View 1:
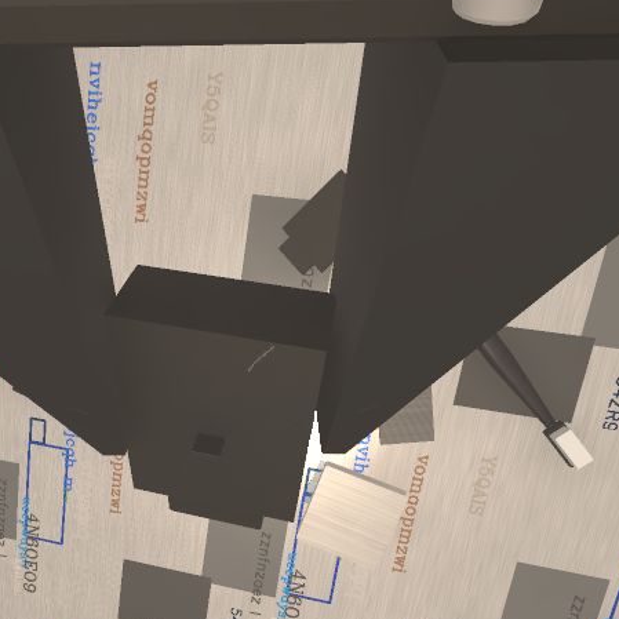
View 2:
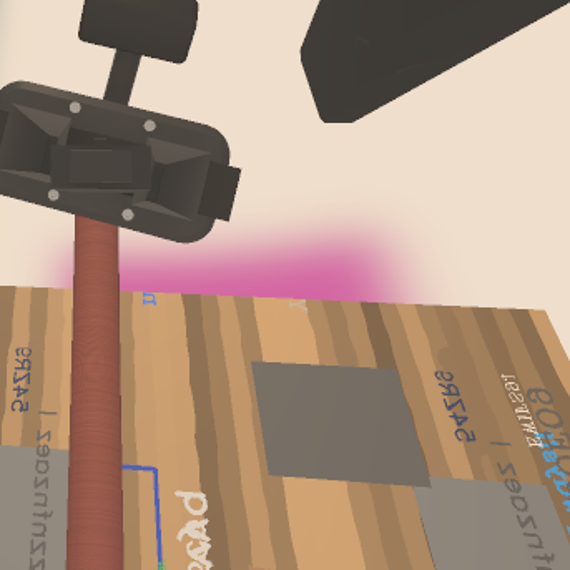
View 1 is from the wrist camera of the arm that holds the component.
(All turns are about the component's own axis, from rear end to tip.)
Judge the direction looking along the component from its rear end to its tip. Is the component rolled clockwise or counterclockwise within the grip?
clockwise
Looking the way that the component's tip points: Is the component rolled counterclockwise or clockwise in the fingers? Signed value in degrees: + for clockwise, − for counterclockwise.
14
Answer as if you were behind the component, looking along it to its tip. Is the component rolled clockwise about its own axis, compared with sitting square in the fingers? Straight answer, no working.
yes
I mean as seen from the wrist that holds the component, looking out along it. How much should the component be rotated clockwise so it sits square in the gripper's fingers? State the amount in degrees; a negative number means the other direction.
-14
